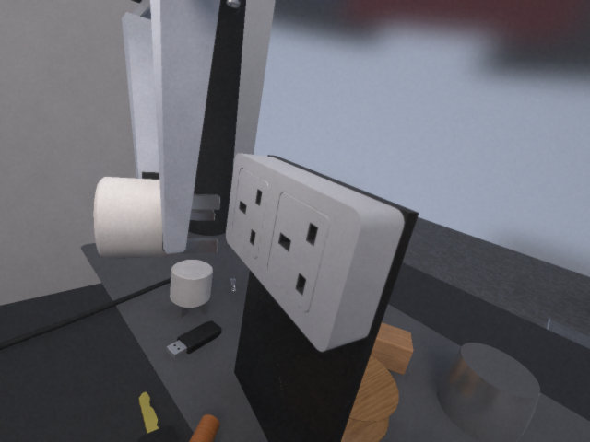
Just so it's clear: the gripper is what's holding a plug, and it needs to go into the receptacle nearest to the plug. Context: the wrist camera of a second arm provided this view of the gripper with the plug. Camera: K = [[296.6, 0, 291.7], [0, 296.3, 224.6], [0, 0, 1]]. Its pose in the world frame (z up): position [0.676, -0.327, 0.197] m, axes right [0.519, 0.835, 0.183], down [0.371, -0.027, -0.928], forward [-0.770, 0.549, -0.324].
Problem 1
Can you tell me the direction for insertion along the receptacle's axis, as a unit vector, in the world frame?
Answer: [0.00, 1.00, 0.00]

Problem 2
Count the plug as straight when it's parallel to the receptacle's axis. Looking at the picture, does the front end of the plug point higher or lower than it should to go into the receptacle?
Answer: lower

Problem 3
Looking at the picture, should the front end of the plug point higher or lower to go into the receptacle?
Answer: higher

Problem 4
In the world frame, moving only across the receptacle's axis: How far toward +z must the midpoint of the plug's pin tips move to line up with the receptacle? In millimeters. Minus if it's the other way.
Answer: 4.4

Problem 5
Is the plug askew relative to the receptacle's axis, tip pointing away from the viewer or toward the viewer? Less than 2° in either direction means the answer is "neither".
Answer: Toward

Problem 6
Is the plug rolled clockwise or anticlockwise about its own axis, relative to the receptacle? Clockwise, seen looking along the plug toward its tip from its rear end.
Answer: Anticlockwise

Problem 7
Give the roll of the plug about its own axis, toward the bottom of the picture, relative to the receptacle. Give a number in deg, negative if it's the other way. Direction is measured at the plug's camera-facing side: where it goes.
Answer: -4

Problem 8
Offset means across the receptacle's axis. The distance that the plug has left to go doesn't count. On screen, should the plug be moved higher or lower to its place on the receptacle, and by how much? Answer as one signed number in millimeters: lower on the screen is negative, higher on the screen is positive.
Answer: +3.5 mm

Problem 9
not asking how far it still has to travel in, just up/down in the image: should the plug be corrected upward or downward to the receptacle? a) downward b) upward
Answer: b

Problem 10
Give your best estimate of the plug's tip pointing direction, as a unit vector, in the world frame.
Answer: [0.19, 0.98, 0.04]

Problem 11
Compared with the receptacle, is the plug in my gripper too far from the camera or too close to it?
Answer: It's too far from the camera.
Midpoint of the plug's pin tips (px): [215, 218]
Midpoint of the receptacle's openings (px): [248, 211]
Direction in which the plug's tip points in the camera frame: [0.93, 0.00, 0.38]
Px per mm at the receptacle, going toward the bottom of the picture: 1.9
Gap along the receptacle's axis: 16.7 mm
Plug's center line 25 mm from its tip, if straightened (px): [164, 219]
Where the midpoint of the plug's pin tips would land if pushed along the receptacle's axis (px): [245, 218]
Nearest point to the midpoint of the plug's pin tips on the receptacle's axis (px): [217, 211]
